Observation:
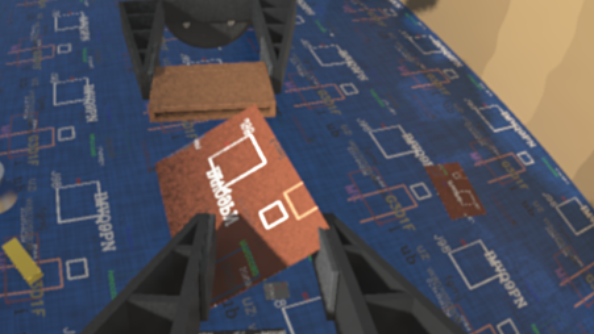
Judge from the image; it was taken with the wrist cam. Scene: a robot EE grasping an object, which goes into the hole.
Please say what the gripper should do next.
Tilt the object's back end 12 degrees left, pivoting on its tip. Roll it 27 degrees clockwise, as seen from its back end. Shift the object 4 mm right and 2 mm closer to the camera. Then guide it straight in.
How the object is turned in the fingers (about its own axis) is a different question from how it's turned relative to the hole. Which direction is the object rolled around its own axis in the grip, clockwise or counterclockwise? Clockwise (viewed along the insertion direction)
Counterclockwise
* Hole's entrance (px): [212, 112]
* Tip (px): [204, 134]
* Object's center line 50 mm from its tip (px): [233, 207]
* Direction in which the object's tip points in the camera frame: [-0.26, -0.52, 0.81]
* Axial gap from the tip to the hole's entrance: 16 mm
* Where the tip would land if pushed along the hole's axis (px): [204, 115]
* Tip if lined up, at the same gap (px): [213, 131]
